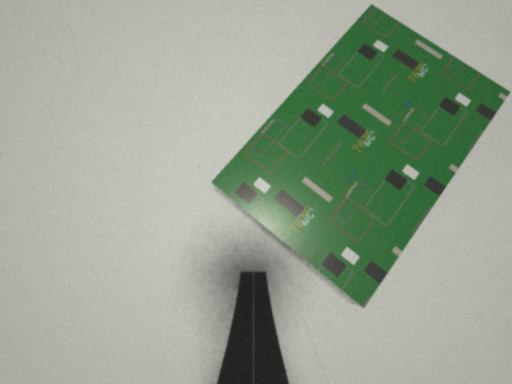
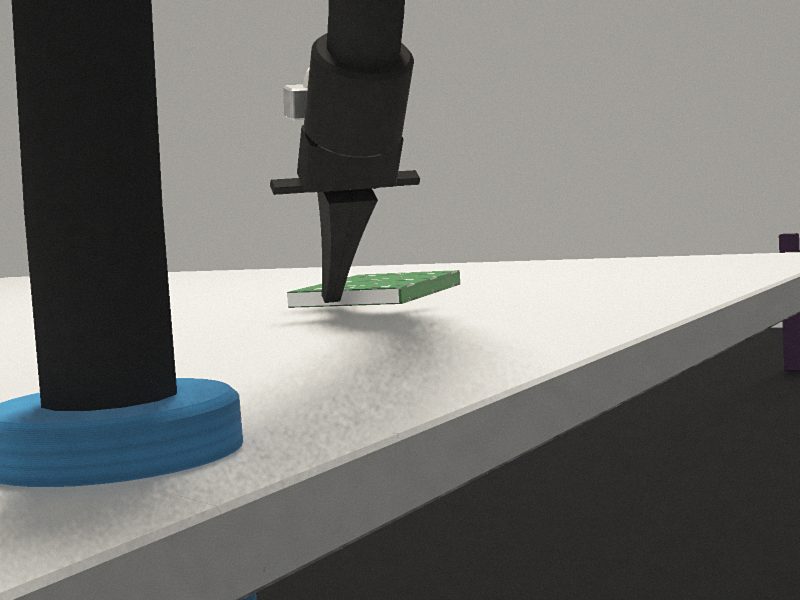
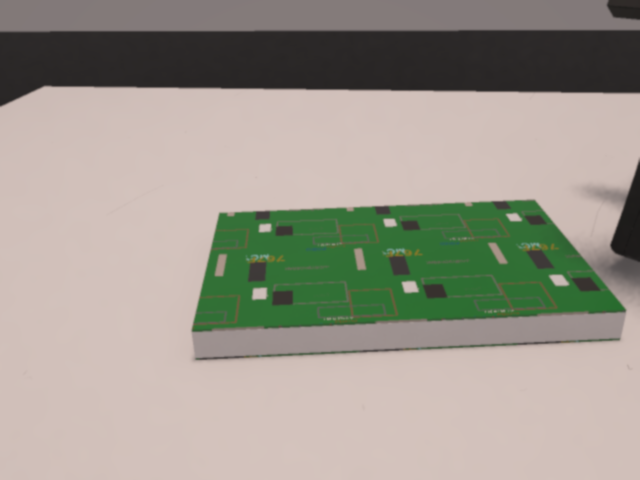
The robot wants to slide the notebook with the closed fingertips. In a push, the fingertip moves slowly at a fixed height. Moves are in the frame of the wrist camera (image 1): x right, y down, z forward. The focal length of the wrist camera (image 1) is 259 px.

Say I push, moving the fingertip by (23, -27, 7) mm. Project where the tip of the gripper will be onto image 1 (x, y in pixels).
(298, 219)

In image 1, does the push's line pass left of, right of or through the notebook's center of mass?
Through it

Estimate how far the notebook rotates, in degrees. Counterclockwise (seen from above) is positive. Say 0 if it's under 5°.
0
